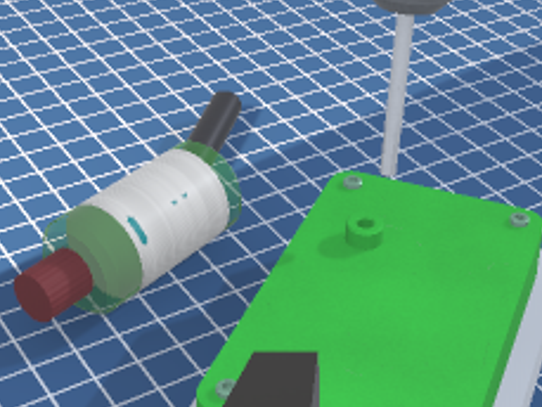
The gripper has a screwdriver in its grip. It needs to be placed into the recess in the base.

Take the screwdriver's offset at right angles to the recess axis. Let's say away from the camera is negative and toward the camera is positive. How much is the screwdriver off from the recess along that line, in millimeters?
-4.8 mm

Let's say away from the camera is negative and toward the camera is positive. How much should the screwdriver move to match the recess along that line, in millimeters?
+4.8 mm

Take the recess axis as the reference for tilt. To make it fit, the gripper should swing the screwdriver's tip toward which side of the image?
Right

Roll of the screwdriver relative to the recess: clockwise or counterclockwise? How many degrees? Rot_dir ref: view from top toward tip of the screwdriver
Hard to tell from this view: somewhere between 46° clockwise and 10° counterclockwise. A closer look or another angle would help.

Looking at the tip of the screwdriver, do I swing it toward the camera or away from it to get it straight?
Away
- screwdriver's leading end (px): (387, 174)
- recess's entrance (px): (365, 222)
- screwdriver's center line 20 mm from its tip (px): (397, 85)
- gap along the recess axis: 9.5 mm
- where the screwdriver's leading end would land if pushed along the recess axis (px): (384, 210)
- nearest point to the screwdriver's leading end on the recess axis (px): (367, 185)
